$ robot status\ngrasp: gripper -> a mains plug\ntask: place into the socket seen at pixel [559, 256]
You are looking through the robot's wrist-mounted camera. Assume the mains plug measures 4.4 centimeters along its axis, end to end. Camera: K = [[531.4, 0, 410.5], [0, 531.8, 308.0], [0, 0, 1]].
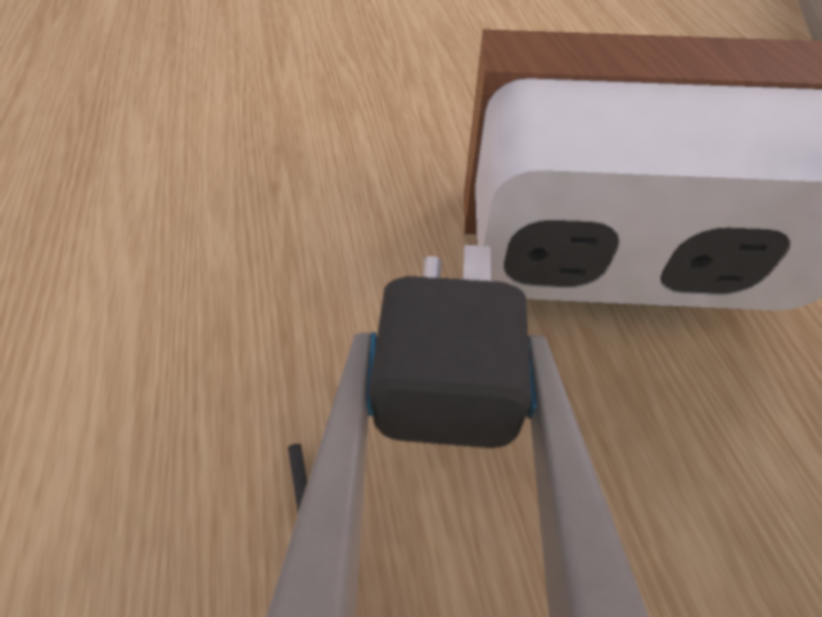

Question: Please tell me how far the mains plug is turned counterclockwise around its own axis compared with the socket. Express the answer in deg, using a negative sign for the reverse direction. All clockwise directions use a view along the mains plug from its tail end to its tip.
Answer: 1

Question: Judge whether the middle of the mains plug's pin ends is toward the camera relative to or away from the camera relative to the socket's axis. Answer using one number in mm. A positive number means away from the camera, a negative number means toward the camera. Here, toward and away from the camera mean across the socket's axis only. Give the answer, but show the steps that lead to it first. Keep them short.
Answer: Tip at (455, 262), socket at (559, 256)
Gap along the axis ≈ 9.7 mm
Pushed straight in, it lands at (455, 235)
Its miss has a component of 31.1 px toward the camera
Scale that way ≈ 2.51 px/mm
Offset = 31.1 / 2.51 = 12.4 mm
=> -12.4

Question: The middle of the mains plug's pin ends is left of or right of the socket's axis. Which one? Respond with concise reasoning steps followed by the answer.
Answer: Tip at (455, 262), socket at (559, 256)
Gap along the axis ≈ 9.7 mm
Pushed straight in, it lands at (455, 235)
Its miss has a component of 102.2 px left
Scale that way ≈ 3.72 px/mm
Offset = 102.2 / 3.72 = 27.5 mm
=> Left

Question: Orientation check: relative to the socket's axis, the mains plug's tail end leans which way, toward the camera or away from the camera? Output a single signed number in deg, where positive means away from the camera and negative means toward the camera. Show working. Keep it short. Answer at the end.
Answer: If it were straight, the mains plug would be seen about 48° from end-on
It's seen about 49° from end-on
Its tail end leans 49 - 48 = 1° away from the camera, so its tip points toward the camera
=> 1

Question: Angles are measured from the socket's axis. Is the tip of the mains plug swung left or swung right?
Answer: It's swung right.
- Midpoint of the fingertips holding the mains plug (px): (448, 339)
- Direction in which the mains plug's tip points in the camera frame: [0.09, -0.81, 0.58]
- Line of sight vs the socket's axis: 49 degrees
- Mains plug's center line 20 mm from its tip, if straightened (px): (455, 325)
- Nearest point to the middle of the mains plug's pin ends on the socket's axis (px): (563, 283)
